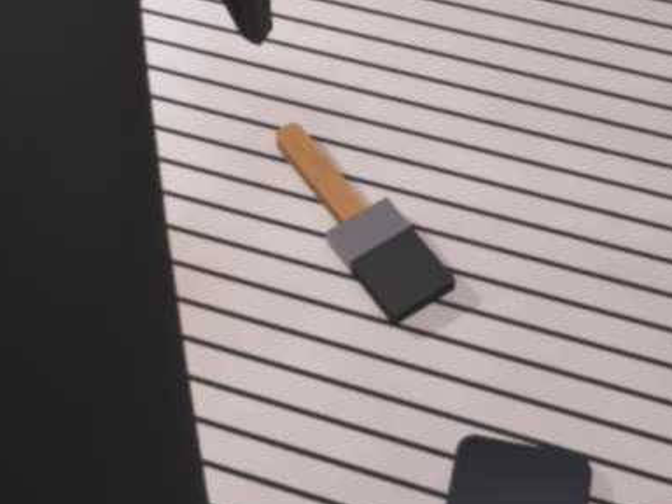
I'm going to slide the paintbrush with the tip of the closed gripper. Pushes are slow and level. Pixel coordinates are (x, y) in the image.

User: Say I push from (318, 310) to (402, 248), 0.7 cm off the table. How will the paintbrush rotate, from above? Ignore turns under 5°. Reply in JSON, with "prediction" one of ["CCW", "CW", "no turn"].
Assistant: {"prediction": "CCW"}
